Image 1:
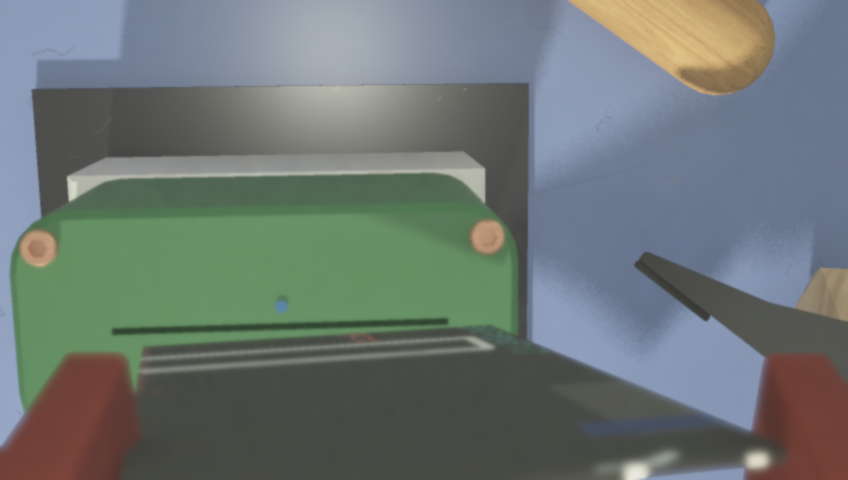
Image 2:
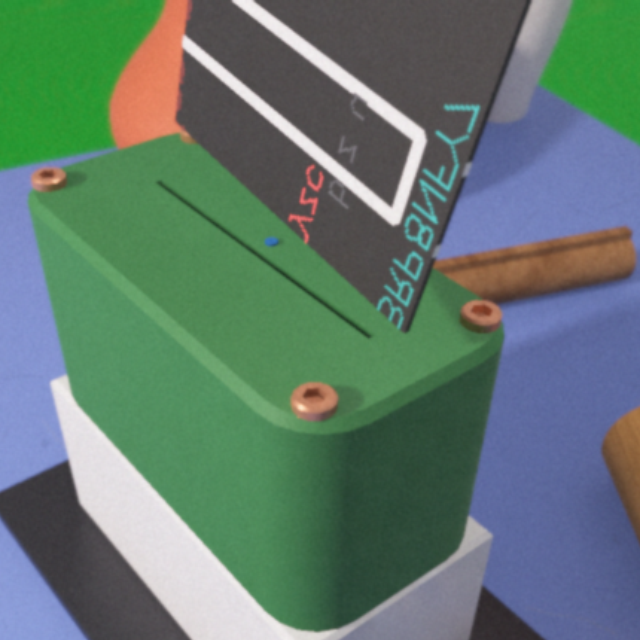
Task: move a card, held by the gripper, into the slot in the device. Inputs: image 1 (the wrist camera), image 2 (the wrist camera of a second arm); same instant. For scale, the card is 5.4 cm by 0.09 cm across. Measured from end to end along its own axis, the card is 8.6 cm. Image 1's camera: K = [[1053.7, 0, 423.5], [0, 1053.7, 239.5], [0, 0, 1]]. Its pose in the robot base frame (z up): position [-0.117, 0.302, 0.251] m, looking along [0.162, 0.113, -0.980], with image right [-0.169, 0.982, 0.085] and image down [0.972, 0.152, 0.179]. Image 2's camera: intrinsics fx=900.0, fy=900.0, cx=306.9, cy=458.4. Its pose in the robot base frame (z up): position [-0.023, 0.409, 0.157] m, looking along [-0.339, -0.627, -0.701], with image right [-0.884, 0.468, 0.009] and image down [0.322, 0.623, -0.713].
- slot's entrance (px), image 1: x=282, y=326
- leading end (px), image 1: x=323, y=337
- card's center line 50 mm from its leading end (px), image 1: x=388, y=398
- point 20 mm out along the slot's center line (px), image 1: x=275, y=362
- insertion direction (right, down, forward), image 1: [-0.08, -0.18, 0.98]
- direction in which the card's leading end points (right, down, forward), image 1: [-0.23, -0.04, 0.97]
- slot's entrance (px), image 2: x=253, y=250
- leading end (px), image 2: x=280, y=218
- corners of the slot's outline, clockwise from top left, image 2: x=158, y=184, x=165, y=182, x=370, y=331, x=363, y=334
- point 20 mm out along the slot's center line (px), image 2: x=248, y=120
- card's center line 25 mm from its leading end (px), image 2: x=319, y=38
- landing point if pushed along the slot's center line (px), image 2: x=281, y=269
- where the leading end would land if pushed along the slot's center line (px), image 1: x=323, y=324
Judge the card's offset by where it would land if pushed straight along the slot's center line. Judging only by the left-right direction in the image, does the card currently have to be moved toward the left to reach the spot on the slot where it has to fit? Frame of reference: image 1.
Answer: Yes
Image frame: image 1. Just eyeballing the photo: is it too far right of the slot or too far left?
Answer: It's too far right.
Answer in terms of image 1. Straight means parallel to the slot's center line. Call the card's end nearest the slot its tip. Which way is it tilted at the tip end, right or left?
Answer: left
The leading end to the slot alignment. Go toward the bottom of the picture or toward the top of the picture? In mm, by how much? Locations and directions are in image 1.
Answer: down, 0.3 mm
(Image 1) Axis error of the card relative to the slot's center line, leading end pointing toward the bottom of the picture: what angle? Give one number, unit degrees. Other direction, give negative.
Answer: 8
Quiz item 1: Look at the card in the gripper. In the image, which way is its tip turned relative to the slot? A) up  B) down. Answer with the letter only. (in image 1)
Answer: B
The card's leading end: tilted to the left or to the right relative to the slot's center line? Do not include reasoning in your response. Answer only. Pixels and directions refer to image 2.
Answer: left
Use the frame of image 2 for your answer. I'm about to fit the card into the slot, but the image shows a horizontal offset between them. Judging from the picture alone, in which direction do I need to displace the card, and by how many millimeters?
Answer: Left, 4.1 mm.
